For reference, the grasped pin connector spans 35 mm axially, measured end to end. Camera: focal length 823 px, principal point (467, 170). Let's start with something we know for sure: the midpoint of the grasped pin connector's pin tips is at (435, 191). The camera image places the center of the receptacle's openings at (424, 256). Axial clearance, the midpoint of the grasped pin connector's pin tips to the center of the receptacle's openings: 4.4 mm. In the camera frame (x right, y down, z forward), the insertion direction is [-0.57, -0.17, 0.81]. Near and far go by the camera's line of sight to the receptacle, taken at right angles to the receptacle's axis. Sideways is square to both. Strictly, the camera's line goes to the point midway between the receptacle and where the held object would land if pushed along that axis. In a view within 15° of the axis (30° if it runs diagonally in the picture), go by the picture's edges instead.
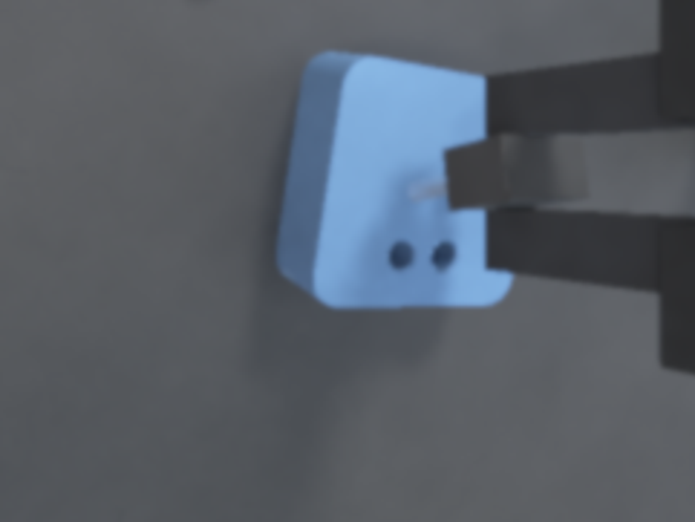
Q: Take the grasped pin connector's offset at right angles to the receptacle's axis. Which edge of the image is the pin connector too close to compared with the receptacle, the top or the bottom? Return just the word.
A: top

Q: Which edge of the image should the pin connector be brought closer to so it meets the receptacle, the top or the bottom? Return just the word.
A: bottom

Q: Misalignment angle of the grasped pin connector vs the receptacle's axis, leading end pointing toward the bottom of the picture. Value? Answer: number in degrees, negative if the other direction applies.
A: 20

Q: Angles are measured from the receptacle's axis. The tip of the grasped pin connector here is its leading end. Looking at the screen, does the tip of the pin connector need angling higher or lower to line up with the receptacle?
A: Higher

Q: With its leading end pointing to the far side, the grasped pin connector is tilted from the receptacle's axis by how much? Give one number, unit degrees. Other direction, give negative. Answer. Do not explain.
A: -2

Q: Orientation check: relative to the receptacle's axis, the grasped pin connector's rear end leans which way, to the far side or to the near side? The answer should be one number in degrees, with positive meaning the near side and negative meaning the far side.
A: -2

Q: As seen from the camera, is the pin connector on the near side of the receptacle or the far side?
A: near

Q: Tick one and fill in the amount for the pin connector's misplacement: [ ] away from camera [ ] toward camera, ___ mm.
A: Toward camera, 7 mm

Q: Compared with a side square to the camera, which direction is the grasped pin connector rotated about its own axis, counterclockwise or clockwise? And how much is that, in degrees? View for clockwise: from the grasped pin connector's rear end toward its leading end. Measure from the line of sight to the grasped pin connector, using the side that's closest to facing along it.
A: clockwise, 8°

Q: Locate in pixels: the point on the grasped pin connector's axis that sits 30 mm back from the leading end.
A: (530, 171)

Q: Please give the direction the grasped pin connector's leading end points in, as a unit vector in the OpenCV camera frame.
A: [-0.68, 0.16, 0.72]

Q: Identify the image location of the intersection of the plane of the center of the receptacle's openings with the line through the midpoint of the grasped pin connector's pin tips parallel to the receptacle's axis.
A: (425, 187)
